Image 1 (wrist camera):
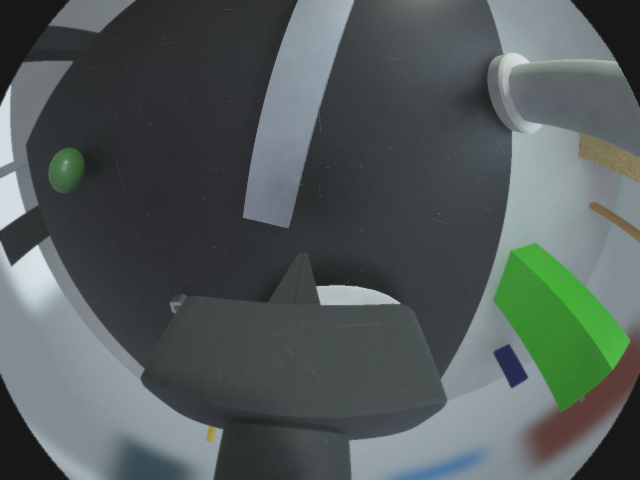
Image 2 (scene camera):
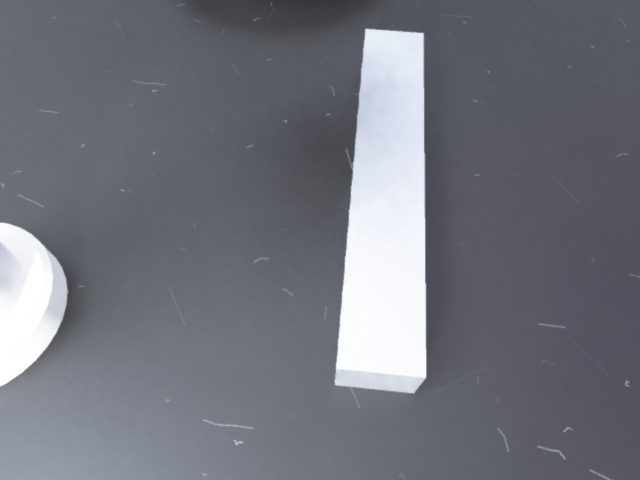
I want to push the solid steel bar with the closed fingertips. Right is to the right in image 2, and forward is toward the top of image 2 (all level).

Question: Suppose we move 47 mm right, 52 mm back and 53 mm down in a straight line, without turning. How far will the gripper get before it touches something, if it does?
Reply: About 36 mm
